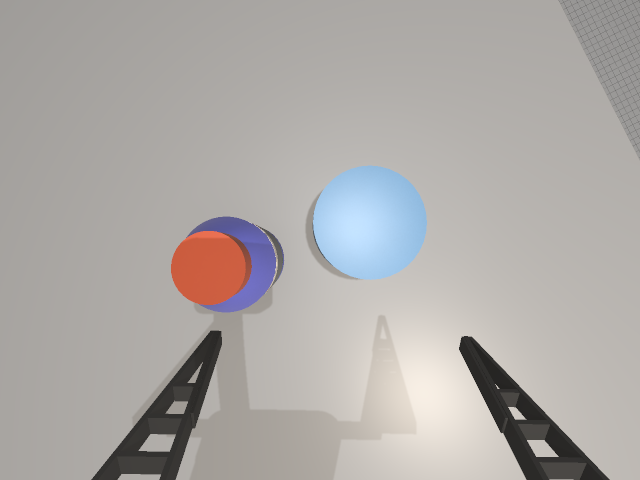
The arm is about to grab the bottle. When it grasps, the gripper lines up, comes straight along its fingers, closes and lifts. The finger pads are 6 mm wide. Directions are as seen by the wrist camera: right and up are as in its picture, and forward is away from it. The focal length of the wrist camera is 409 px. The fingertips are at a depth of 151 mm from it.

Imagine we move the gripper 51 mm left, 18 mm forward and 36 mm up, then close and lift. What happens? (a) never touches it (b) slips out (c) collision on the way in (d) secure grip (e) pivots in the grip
d

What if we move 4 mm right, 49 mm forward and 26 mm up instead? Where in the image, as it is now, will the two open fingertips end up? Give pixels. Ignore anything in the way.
(253, 259) and (433, 264)

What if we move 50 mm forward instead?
(246, 312) and (425, 317)
